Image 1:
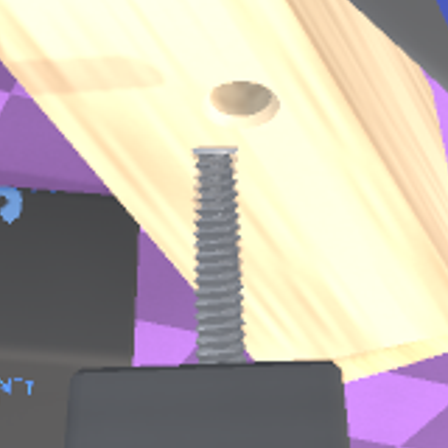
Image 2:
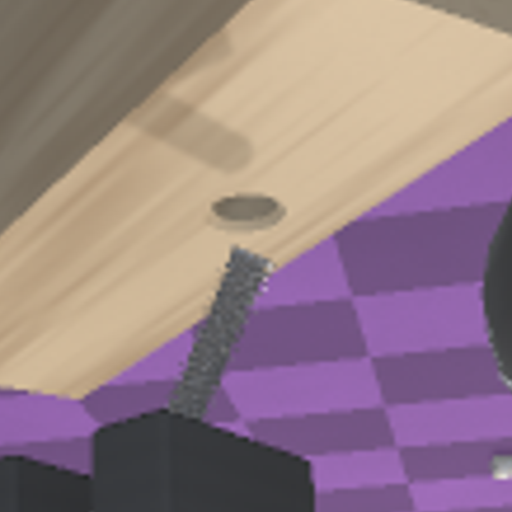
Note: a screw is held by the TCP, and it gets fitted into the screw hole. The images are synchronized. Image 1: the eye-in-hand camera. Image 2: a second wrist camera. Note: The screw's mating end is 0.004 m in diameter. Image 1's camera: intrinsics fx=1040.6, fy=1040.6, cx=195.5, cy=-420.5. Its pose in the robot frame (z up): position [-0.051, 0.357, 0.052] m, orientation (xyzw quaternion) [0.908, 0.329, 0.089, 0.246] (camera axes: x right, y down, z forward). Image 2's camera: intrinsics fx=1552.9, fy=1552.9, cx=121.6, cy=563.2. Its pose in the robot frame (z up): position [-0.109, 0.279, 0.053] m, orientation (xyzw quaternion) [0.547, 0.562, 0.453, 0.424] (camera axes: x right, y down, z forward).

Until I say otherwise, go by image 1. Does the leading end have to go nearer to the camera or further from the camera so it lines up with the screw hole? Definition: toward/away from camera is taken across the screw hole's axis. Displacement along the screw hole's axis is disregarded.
Further

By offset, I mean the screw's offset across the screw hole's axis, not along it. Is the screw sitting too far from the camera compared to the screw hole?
No

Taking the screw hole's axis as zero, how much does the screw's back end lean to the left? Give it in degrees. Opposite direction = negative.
0

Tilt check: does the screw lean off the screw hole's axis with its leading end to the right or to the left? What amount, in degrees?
0°

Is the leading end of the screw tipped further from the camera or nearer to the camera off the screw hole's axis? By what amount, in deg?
Nearer, 32°

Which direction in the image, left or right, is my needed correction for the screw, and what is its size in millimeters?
Right, 2 mm

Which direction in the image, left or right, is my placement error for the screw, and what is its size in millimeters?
Left, 2 mm
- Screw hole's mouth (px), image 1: (240, 105)
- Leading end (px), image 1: (214, 147)
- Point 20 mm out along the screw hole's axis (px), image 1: (251, 374)
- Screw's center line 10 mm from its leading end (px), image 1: (219, 295)
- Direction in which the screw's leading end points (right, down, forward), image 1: [-0.02, -0.89, 0.46]
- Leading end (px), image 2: (253, 255)
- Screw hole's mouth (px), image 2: (244, 214)
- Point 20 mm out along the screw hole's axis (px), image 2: (254, 451)
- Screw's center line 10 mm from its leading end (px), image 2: (202, 373)
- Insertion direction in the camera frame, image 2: [-0.02, -0.97, 0.23]
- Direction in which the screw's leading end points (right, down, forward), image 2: [0.39, -0.91, -0.14]
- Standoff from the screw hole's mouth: 0.005 m
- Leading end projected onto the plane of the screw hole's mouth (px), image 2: (251, 196)
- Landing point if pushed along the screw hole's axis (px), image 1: (213, 90)

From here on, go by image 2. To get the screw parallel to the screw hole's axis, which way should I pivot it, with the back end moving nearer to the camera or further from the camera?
Nearer

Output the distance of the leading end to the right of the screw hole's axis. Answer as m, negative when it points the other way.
0.001
